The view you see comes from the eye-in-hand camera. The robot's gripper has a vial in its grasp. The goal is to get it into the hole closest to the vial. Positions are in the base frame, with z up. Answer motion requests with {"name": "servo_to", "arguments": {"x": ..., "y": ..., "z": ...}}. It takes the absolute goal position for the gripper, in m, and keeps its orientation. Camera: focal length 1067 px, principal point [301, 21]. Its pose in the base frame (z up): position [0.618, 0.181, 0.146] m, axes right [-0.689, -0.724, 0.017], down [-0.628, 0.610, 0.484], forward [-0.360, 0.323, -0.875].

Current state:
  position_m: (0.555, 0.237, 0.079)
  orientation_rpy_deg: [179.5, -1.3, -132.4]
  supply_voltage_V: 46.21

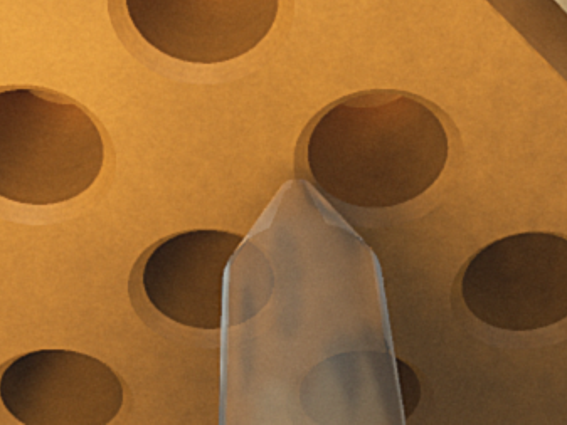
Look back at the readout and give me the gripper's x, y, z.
(0.555, 0.237, 0.079)
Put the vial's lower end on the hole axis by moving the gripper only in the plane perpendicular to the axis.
{"name": "servo_to", "arguments": {"x": 0.548, "y": 0.229, "z": 0.079}}
